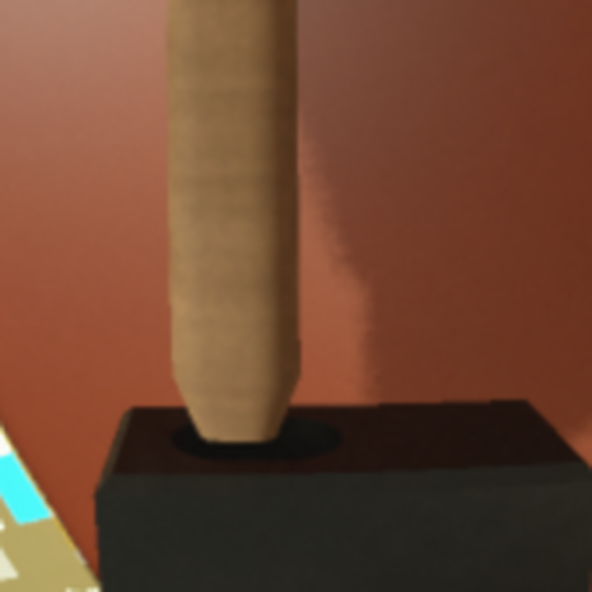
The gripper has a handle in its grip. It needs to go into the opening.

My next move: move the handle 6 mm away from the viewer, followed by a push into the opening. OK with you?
No. Tilt the handle's tail end 3 deg toward the viewer, pivoting on its leading end. Roll it 11 deg anticlockwise, as seen from its tail end. Then make that move, and slide it straight in.
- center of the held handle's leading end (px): (238, 434)
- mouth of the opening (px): (257, 437)
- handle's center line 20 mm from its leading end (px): (232, 125)
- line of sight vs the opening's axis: 71 deg
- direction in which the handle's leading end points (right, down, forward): [0.01, 1.00, 0.06]
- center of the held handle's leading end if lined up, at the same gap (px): (256, 404)
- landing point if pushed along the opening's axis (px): (238, 470)
